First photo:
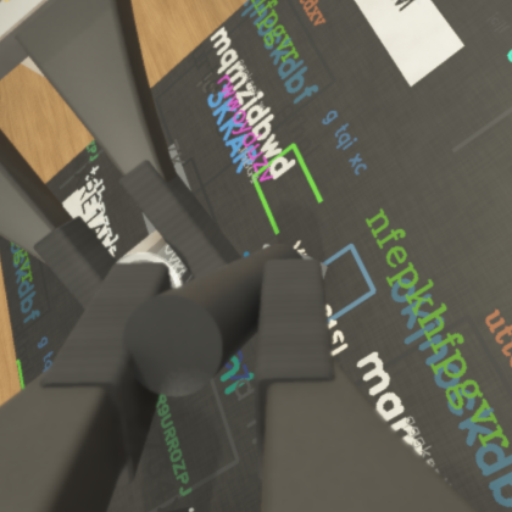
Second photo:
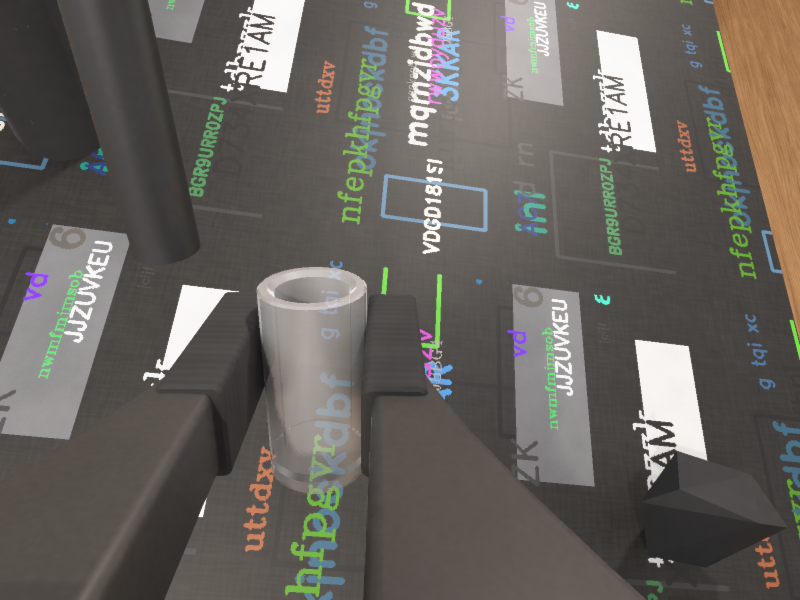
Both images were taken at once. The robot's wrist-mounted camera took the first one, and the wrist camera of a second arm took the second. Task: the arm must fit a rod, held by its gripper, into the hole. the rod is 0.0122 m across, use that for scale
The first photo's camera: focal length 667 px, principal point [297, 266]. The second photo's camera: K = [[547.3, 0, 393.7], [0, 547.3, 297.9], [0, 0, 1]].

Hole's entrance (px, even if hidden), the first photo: [144, 290]
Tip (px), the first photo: [279, 270]
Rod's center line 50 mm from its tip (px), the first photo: [225, 308]
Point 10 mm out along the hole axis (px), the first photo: [132, 304]
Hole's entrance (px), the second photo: [312, 285]
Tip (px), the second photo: [167, 248]
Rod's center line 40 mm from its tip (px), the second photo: [107, 14]
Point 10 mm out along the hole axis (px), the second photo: [310, 228]
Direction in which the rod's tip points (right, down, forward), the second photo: [0.00, 0.83, 0.56]
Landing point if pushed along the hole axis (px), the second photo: [168, 255]
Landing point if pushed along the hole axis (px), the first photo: [280, 268]

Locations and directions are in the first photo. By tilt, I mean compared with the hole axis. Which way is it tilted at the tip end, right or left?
right

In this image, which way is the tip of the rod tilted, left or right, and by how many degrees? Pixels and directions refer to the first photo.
Right, 5.0 degrees

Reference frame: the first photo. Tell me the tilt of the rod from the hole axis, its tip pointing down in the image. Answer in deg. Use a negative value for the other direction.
8.9

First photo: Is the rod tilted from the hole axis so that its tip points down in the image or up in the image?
Down

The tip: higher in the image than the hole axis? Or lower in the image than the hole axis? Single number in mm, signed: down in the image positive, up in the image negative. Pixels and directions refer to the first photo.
-5.8

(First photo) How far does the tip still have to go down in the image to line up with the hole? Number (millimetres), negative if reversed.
5.8

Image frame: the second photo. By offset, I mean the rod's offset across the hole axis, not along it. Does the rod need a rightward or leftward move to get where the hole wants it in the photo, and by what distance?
Rightward, 24.3 mm
